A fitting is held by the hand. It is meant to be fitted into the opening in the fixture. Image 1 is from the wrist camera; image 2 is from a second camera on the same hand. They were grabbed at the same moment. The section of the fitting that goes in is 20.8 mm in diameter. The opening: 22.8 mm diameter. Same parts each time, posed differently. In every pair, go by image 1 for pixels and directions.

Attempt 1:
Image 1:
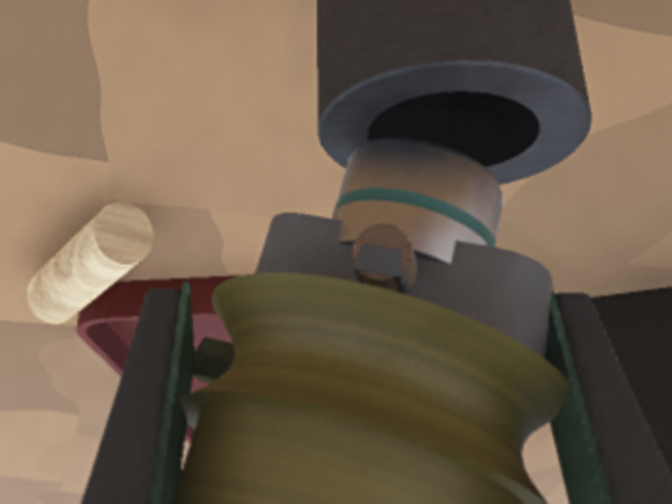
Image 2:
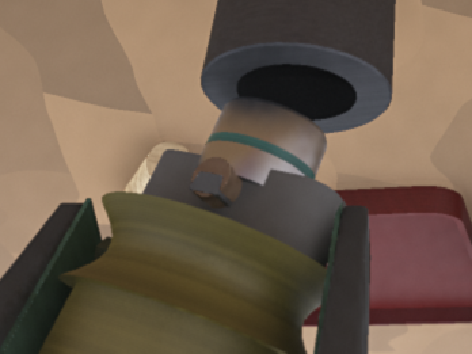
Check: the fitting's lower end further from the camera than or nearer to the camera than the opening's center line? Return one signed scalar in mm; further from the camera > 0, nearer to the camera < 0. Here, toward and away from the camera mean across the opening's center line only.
+2.6

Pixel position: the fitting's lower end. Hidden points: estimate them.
(425, 176)

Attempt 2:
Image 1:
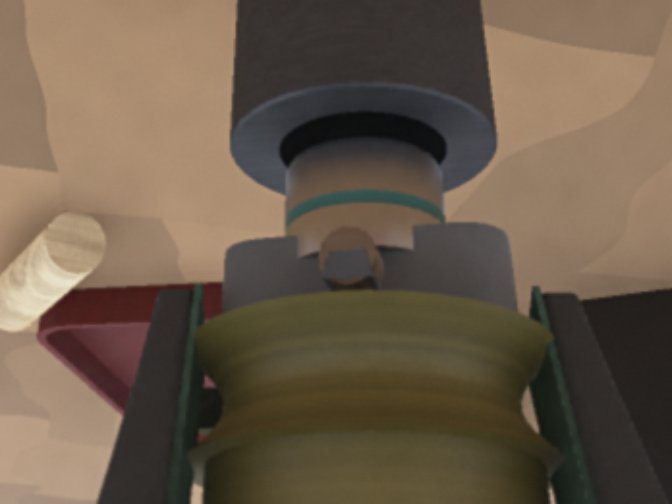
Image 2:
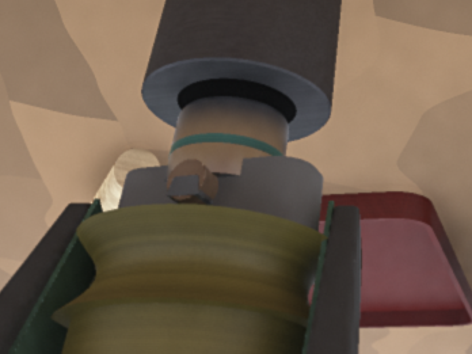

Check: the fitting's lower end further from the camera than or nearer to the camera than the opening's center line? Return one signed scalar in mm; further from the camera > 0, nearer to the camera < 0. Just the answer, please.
0.0

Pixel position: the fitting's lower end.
(363, 171)
